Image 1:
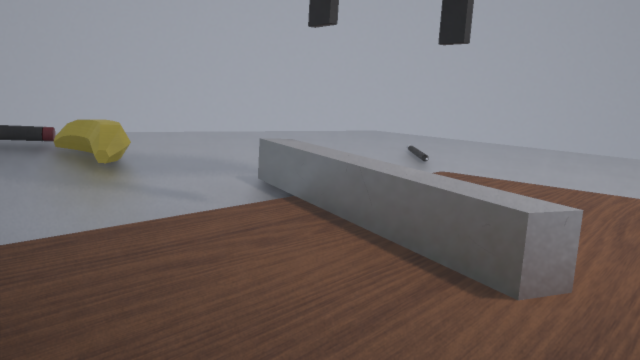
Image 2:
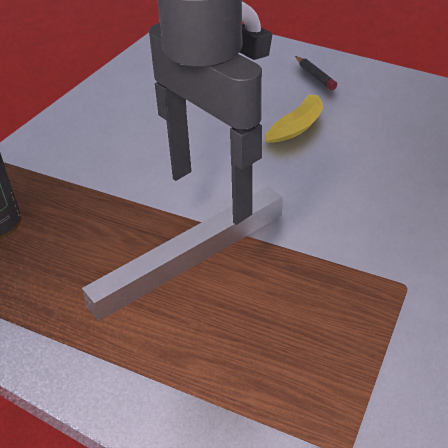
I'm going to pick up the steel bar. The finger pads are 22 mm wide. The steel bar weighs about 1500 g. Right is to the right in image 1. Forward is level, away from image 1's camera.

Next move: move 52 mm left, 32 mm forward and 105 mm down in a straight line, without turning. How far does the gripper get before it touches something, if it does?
About 115 mm
